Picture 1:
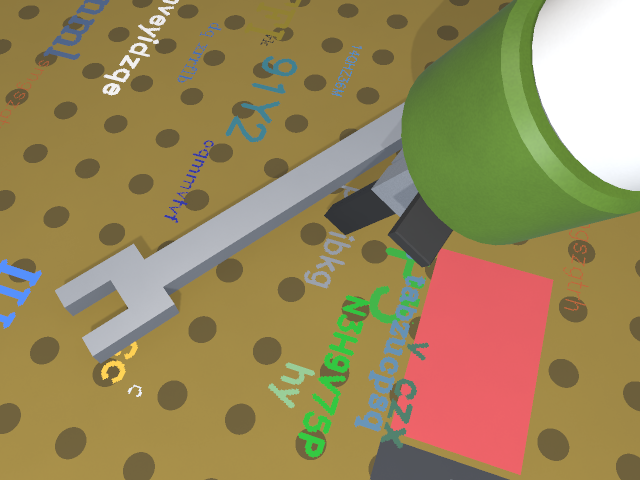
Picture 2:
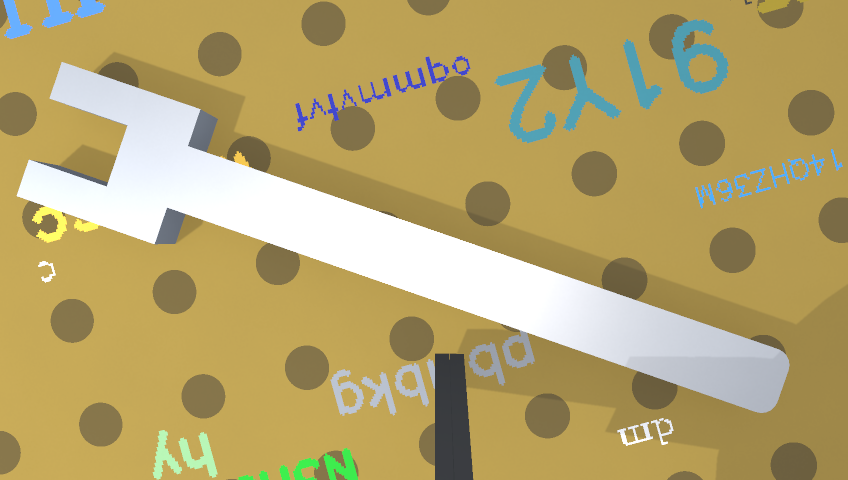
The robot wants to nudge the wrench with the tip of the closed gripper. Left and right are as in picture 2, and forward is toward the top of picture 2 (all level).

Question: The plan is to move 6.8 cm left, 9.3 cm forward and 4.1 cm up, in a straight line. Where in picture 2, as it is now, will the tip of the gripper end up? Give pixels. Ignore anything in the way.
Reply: (148, 1)

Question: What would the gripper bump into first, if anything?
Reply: Nothing
